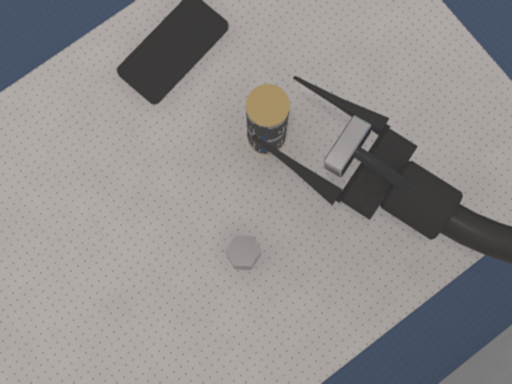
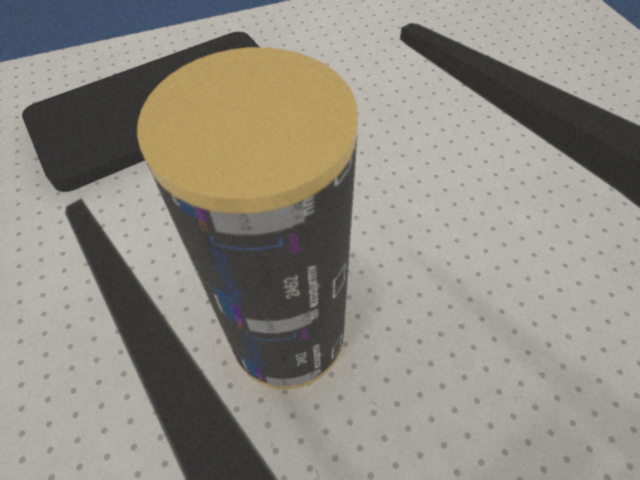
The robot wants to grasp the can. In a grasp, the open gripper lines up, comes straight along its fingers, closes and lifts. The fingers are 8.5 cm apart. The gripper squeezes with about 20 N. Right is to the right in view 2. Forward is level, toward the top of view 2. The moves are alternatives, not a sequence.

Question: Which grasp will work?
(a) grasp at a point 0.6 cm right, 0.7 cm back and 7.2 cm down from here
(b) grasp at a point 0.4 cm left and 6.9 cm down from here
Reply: (b)

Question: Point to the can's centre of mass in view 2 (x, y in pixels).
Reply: [274, 259]

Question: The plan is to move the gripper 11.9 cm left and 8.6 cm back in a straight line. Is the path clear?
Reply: Yes.

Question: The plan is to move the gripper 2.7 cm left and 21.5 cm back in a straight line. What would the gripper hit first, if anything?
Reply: Nothing
